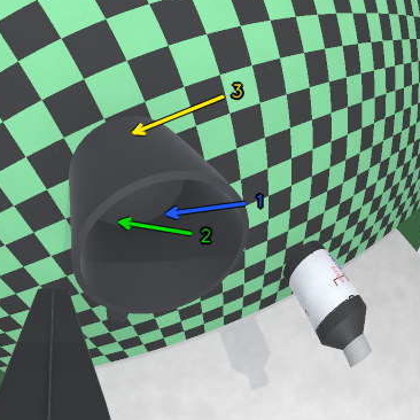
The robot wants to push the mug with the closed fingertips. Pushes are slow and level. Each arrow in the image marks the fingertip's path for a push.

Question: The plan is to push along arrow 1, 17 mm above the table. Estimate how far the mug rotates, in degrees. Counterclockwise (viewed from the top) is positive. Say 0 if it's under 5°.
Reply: -12
